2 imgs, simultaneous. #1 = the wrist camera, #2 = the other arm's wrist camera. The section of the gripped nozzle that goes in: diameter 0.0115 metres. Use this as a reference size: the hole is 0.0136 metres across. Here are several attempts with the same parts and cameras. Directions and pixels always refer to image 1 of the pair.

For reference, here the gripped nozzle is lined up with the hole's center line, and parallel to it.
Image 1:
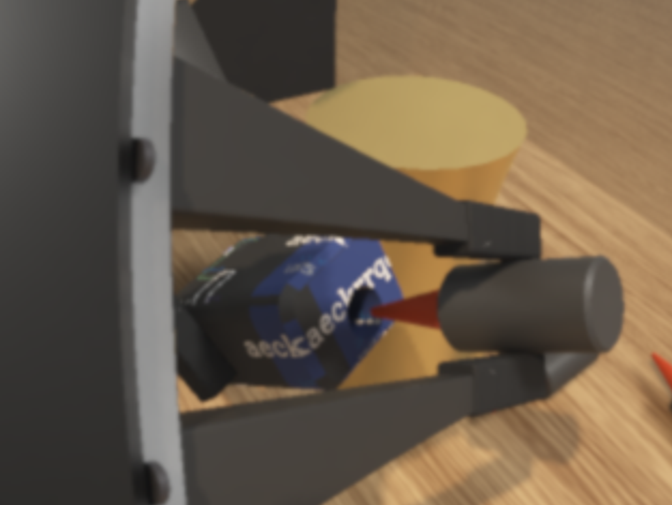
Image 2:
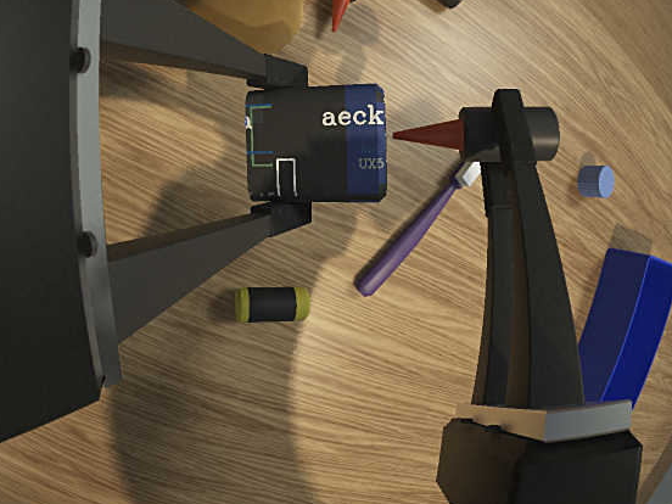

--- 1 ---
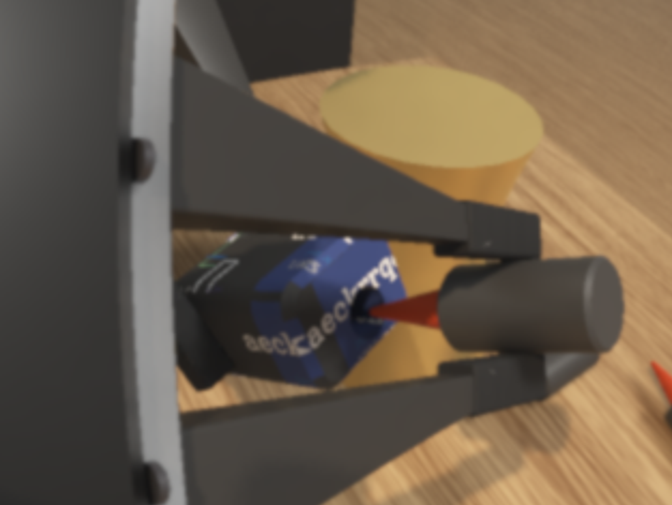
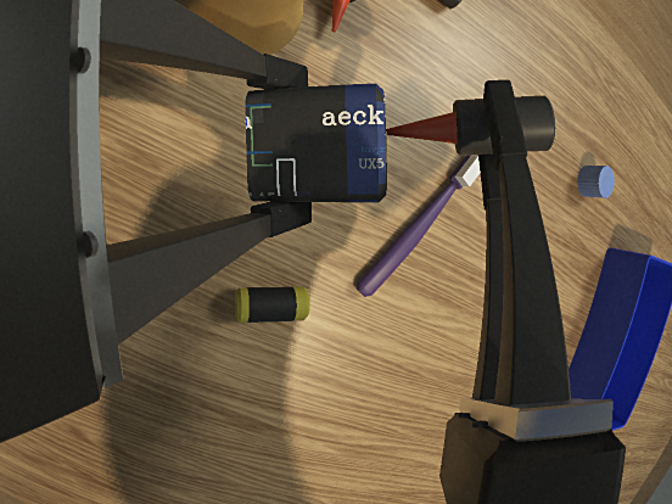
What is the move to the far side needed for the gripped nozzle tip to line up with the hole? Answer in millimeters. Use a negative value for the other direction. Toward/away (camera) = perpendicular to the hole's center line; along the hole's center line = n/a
-1.6
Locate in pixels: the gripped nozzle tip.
(373, 311)
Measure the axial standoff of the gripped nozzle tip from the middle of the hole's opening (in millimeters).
0.2
